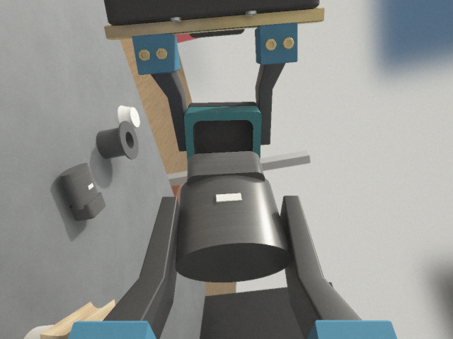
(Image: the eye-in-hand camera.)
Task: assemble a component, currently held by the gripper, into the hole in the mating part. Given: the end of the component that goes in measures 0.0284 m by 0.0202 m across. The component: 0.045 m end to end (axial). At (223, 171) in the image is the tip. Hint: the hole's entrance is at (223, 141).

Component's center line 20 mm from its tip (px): (227, 205)
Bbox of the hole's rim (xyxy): [192, 119, 253, 161]
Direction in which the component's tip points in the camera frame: [-0.07, -0.59, 0.80]
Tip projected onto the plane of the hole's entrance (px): (223, 146)
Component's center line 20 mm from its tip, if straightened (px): (224, 195)
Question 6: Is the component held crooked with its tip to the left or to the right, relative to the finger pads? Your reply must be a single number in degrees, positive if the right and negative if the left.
-4
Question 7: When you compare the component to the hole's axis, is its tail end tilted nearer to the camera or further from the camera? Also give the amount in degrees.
12° further
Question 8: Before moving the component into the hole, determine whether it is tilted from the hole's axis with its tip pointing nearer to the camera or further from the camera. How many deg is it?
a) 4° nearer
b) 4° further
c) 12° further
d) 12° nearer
d
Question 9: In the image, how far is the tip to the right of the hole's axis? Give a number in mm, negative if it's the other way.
0.0
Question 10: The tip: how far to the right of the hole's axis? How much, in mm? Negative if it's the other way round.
0.0
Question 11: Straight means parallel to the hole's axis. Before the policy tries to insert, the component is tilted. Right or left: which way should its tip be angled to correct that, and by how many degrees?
Right, 3 degrees
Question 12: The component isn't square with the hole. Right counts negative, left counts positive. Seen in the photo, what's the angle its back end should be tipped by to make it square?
3°
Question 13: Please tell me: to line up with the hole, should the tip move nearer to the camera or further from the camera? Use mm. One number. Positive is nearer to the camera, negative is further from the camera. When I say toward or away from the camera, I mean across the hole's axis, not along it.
2.9
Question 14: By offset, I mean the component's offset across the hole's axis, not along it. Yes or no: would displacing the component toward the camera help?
Yes
